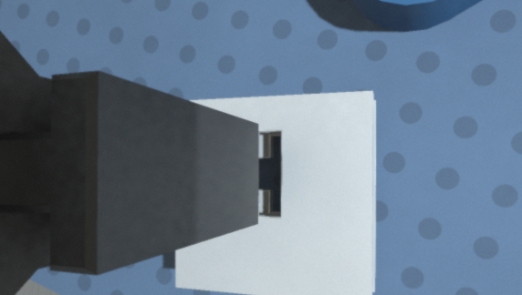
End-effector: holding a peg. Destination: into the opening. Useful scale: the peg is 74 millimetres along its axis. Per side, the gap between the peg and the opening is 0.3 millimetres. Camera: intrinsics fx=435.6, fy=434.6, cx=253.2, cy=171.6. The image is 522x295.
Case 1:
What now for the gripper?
It's lined up and straight, so push it straight in.
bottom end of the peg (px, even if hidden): (214, 173)
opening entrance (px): (239, 173)
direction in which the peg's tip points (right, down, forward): [0.34, 0.01, 0.94]
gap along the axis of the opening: 22.7 mm
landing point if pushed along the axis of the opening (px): (239, 173)
